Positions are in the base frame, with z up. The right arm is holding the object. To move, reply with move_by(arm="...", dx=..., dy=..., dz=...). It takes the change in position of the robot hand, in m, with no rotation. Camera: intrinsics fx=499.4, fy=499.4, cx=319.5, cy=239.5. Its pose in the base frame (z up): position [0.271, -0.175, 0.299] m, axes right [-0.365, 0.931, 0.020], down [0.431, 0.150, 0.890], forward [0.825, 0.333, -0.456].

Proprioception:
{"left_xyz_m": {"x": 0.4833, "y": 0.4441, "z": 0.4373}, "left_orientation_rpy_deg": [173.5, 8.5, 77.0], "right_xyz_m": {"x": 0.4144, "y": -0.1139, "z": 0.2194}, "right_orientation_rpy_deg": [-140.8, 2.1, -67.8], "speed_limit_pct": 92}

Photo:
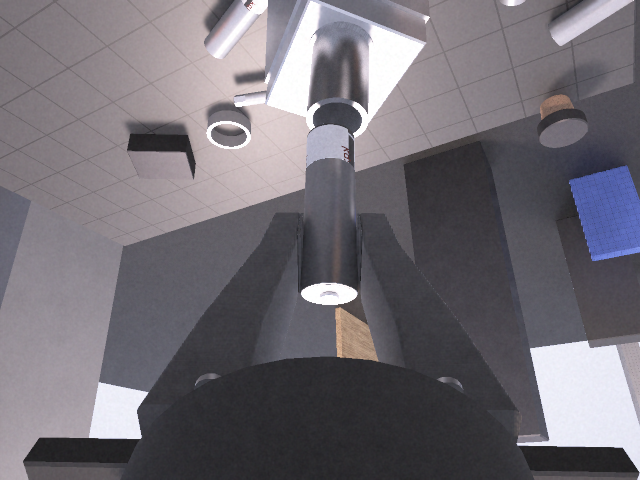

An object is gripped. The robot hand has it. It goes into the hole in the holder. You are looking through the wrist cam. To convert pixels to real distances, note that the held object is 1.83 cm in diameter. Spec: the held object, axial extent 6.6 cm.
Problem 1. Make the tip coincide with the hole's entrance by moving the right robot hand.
move_by(arm="right", dx=-0.0014, dy=0.0024, dz=-0.0085)
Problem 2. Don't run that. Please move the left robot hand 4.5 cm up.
move_by(arm="left", dx=0.0000, dy=0.0000, dz=0.0450)
